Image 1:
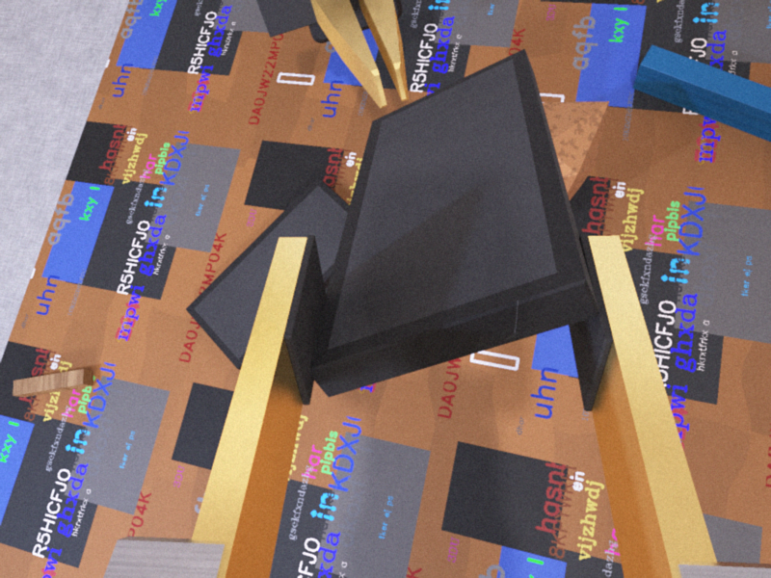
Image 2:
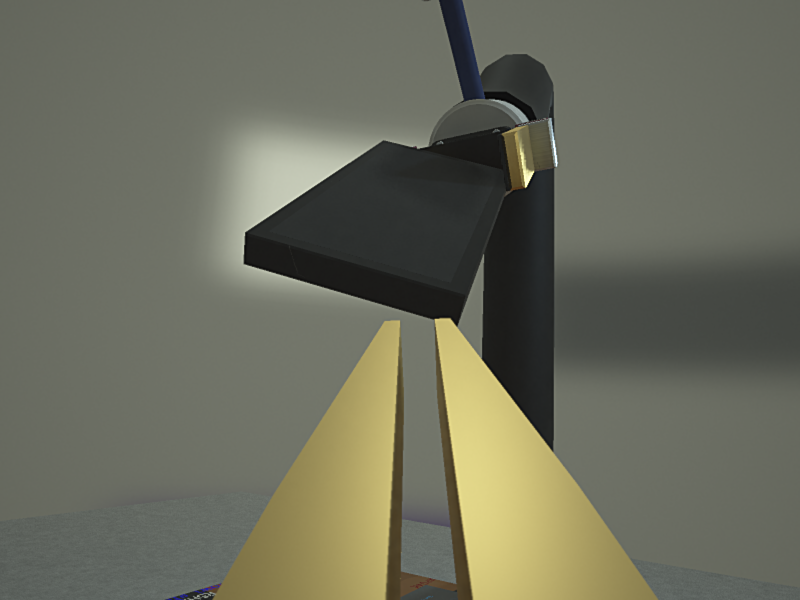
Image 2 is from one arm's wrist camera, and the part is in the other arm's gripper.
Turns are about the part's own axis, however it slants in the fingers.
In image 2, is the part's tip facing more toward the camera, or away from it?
Toward

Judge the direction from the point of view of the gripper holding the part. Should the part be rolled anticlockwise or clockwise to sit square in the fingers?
Clockwise

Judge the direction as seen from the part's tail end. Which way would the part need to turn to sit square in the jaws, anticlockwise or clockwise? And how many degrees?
25 degrees clockwise
